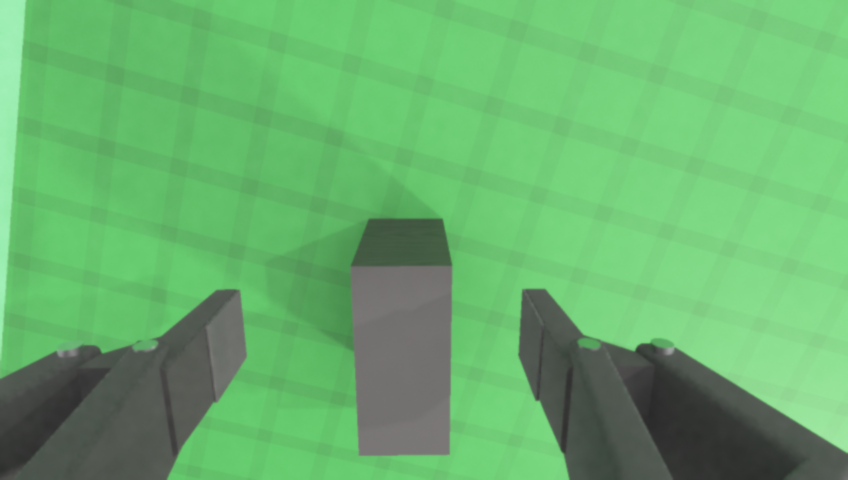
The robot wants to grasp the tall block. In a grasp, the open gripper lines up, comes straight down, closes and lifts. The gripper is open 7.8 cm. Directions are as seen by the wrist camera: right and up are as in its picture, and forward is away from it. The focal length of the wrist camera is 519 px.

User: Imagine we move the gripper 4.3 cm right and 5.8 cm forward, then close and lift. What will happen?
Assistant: A finger hits the tall block on the way in.

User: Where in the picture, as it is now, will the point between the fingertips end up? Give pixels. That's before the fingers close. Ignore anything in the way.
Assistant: (502, 298)

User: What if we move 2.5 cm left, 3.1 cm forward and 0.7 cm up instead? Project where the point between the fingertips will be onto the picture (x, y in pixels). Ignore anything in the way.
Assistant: (317, 288)

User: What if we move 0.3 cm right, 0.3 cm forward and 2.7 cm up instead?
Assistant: (395, 227)

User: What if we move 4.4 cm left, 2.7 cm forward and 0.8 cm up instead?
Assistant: (258, 285)

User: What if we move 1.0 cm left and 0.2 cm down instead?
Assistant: (346, 329)

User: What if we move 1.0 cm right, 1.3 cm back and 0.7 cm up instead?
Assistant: (417, 304)

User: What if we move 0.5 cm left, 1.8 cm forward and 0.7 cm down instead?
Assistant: (372, 337)

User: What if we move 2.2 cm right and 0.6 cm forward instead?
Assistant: (458, 319)

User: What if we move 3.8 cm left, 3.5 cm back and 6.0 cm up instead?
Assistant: (195, 70)
